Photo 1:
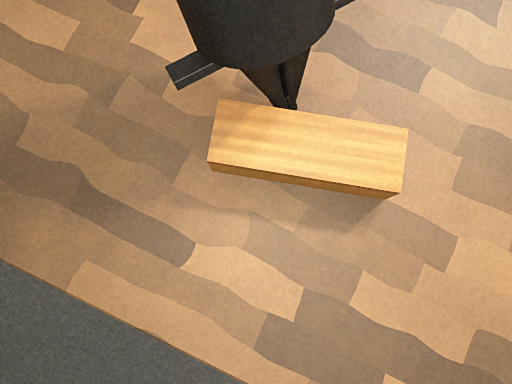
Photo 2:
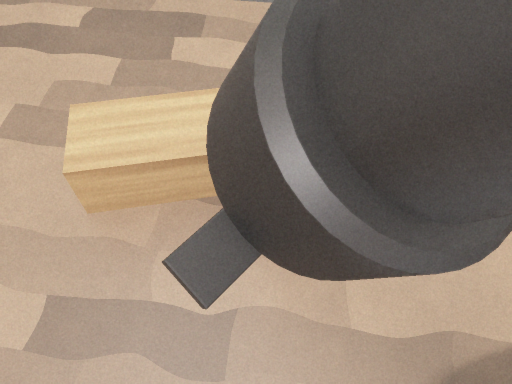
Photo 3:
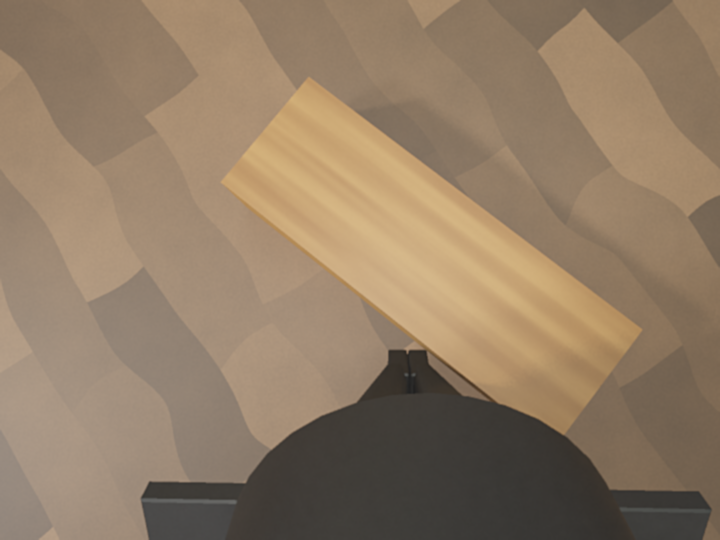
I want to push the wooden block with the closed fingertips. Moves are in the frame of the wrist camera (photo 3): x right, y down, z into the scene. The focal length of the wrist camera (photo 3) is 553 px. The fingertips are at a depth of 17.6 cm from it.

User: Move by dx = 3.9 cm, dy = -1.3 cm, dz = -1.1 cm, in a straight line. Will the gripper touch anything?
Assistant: Yes.

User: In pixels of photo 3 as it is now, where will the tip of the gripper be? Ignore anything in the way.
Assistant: [541, 338]

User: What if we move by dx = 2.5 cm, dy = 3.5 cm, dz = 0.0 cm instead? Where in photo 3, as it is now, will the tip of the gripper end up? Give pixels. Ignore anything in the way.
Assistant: [485, 486]
